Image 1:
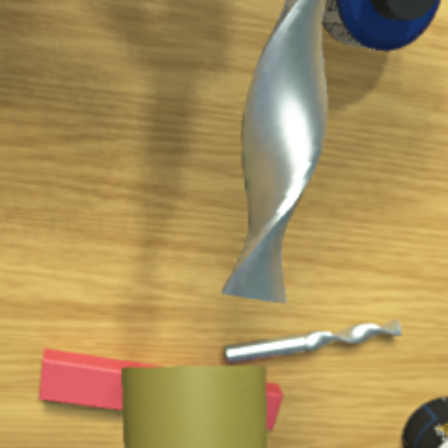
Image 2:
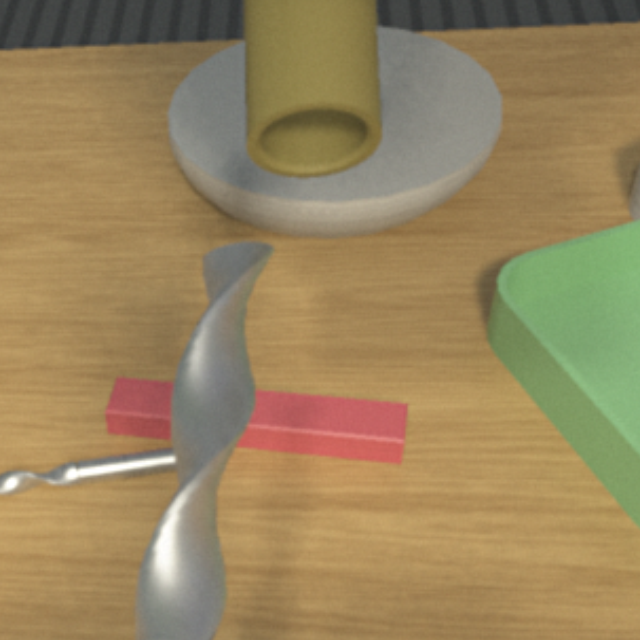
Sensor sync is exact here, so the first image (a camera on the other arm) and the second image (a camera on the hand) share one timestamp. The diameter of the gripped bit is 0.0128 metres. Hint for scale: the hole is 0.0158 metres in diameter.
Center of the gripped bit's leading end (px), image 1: x=254, y=298
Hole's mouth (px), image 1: x=194, y=367
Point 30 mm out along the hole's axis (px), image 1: x=190, y=142
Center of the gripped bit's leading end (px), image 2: x=237, y=255
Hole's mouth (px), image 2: x=313, y=142
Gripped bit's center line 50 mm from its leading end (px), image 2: x=190, y=535
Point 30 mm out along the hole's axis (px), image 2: x=319, y=328
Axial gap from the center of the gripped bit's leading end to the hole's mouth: 11.2 mm
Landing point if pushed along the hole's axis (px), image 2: x=236, y=192
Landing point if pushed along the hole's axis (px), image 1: x=255, y=368

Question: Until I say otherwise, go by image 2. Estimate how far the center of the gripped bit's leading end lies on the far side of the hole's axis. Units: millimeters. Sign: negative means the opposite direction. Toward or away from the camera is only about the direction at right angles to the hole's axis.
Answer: 13.1

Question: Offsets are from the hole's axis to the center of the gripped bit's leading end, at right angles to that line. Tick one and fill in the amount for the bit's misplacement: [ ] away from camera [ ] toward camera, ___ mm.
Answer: Away from camera, 13.1 mm

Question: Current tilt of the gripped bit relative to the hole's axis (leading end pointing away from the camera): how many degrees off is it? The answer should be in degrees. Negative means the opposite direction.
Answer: 12

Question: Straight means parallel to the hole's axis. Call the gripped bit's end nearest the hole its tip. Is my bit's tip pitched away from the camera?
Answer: Yes.

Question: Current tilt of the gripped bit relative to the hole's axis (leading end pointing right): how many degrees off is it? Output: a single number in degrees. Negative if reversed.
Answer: 8

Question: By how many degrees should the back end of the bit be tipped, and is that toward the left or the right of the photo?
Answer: 8°, toward the right.

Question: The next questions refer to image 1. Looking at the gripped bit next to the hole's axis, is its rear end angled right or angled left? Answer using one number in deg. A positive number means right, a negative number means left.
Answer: 10

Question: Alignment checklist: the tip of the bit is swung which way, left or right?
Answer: left
